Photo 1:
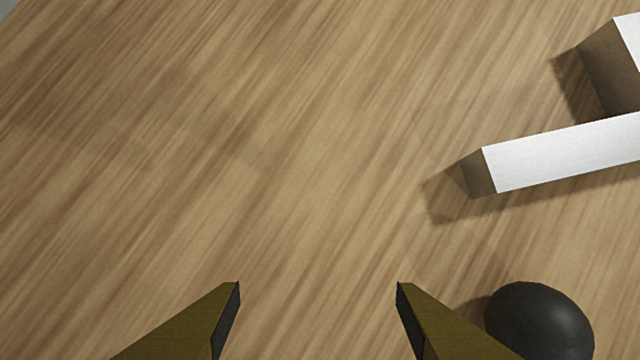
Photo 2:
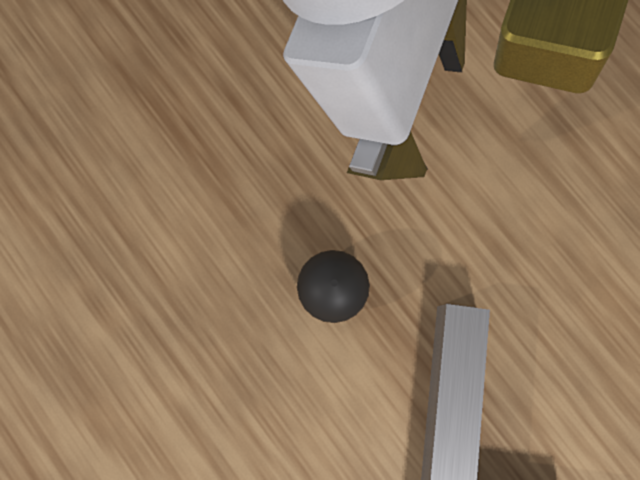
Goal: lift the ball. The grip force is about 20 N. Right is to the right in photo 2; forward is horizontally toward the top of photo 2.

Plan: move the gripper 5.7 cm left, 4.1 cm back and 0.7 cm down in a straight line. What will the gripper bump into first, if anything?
Nothing
